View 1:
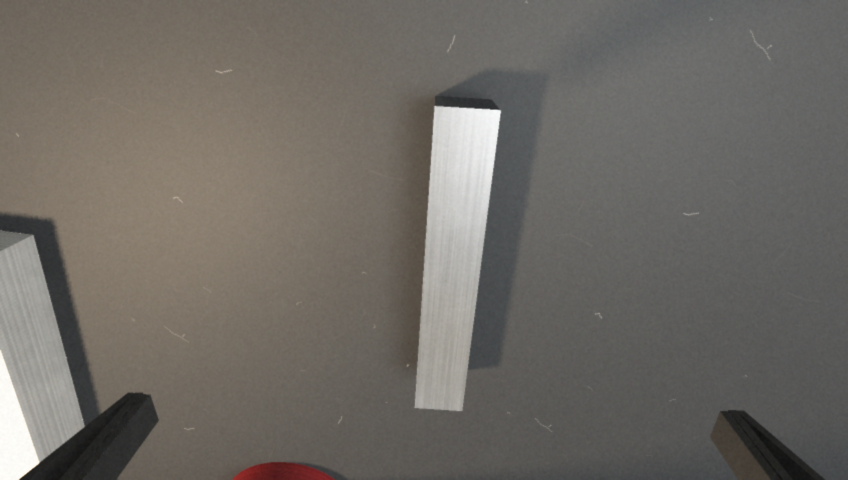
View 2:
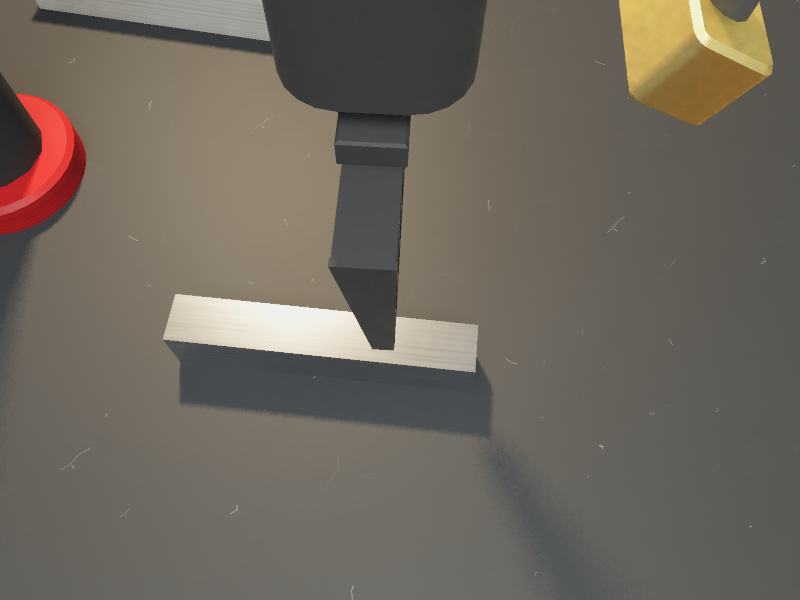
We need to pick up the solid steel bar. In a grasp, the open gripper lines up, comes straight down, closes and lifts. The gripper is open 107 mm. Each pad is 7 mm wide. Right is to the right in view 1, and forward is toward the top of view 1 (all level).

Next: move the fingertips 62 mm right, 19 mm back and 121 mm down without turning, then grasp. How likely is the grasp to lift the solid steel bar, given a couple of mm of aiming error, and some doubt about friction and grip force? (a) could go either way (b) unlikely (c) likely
b

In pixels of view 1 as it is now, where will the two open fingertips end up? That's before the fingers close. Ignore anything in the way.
(454, 238) and (692, 243)

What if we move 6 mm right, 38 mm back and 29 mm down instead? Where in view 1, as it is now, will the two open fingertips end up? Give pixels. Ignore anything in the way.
(266, 428) and (639, 440)

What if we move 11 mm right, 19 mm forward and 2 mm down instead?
(196, 322) and (804, 337)

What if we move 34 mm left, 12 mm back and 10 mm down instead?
(48, 408) and (519, 422)
